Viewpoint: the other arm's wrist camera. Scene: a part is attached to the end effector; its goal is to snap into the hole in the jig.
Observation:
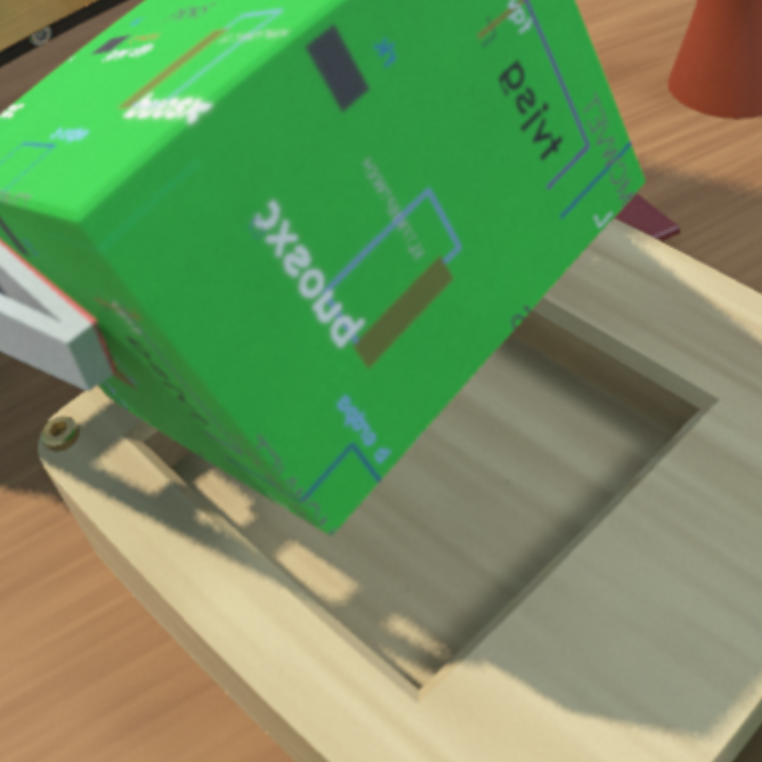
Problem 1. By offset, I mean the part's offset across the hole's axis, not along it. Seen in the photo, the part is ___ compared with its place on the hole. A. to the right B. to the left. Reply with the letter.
B
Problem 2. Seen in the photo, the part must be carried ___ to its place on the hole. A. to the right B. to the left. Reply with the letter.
A
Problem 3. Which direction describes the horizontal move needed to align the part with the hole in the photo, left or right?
Right
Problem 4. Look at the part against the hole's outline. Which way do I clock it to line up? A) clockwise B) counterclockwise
A
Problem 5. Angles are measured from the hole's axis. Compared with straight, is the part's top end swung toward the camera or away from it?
The top end is swung away from the camera.
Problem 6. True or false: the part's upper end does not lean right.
true
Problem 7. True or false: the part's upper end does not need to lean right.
false
